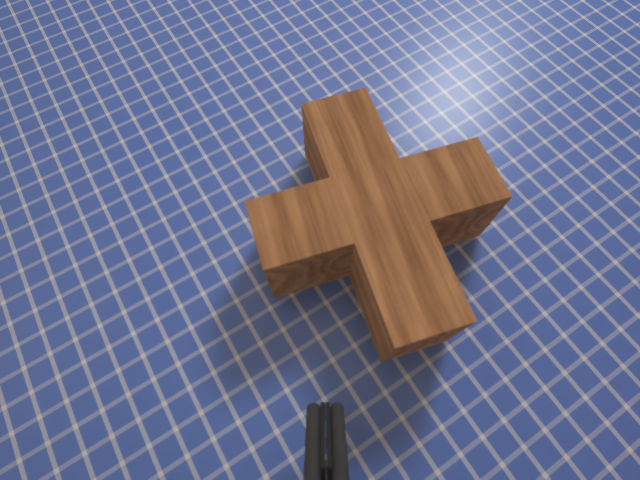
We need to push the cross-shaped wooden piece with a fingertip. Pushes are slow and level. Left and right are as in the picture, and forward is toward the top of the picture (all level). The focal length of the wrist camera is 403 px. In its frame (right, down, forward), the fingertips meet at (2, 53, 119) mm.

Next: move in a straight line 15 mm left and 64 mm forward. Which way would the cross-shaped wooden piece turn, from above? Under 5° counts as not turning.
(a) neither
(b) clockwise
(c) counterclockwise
b

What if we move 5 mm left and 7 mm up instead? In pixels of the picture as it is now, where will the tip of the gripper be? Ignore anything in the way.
(307, 421)

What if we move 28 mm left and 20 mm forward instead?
(236, 353)

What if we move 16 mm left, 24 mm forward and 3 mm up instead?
(274, 338)

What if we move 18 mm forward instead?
(325, 357)

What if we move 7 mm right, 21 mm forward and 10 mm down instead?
(344, 351)

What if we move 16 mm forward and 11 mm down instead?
(325, 369)

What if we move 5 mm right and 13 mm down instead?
(340, 421)
